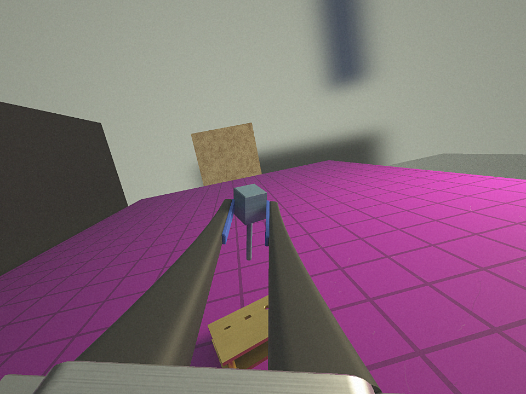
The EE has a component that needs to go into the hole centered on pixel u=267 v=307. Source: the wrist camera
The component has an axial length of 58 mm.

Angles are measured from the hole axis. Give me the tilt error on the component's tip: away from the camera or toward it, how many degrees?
Away from the camera, 16.2°

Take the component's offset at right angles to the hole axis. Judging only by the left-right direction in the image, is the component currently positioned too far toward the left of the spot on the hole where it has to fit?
Yes

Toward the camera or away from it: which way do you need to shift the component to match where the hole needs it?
Toward

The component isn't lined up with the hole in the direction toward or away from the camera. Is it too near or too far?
Too far

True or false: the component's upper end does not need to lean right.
true
